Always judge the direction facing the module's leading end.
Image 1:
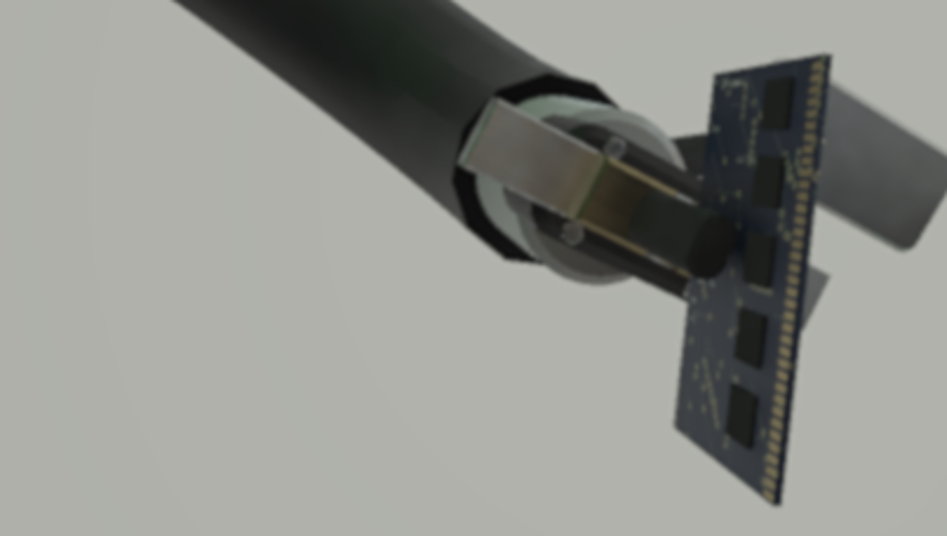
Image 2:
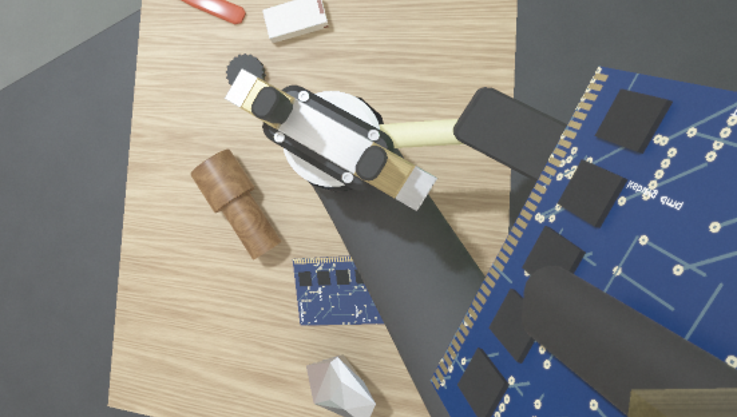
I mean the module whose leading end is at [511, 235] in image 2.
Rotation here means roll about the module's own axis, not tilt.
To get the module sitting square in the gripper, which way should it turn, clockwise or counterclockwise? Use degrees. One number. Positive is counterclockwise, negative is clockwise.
-20
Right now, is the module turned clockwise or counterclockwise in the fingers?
counterclockwise
